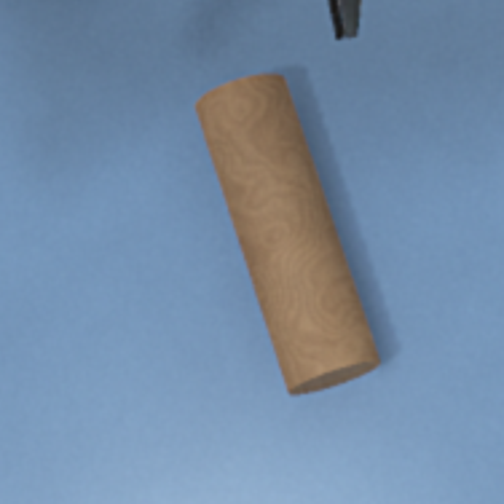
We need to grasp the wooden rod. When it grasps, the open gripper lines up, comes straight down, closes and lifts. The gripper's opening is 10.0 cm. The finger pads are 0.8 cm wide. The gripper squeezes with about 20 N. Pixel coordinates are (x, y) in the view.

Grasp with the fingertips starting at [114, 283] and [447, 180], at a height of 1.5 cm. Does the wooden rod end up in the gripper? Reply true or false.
true
